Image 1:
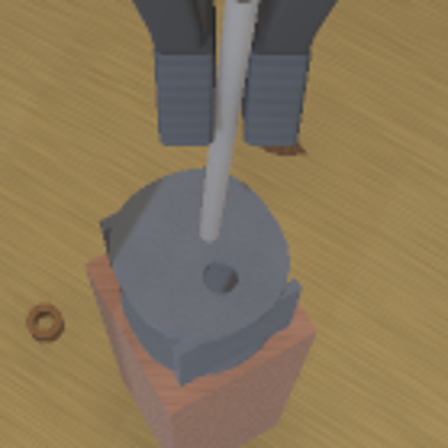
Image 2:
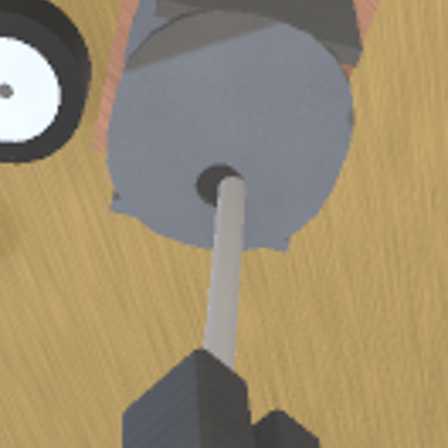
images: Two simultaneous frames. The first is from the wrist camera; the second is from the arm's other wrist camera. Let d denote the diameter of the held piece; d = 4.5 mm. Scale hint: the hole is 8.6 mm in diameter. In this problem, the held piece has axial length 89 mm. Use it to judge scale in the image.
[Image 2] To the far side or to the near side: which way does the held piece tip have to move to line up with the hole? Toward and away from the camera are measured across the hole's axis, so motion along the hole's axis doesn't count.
far side
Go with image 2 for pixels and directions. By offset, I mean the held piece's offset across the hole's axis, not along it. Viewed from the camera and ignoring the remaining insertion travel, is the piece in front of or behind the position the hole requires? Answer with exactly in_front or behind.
in_front
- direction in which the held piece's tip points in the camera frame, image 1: [-0.04, 0.25, 0.97]
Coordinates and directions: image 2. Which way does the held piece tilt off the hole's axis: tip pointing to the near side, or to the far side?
near side
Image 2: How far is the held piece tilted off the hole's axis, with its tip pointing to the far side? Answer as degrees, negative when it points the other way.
-5
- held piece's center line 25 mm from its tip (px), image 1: (215, 188)
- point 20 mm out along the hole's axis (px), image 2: (216, 247)
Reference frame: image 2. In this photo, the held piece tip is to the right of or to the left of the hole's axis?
right
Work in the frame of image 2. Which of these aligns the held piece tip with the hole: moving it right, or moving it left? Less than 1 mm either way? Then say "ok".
left
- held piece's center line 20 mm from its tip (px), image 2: (226, 264)
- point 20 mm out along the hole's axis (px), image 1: (222, 242)
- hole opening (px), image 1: (220, 277)
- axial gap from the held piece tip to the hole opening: 12 mm
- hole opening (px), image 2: (219, 186)
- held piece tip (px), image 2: (232, 188)
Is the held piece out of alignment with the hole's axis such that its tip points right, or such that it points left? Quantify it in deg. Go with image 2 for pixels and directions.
2° right
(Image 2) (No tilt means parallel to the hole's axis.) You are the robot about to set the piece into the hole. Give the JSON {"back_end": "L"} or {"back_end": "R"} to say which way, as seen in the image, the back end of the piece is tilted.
{"back_end": "L"}
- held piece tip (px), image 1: (209, 232)
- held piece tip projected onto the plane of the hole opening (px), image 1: (208, 253)
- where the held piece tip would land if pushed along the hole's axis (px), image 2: (233, 153)
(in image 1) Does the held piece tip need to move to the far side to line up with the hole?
no
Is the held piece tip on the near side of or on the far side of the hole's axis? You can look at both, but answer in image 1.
far side
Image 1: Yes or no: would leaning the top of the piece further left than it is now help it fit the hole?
yes
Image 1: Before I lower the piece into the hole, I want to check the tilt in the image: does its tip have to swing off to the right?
Yes
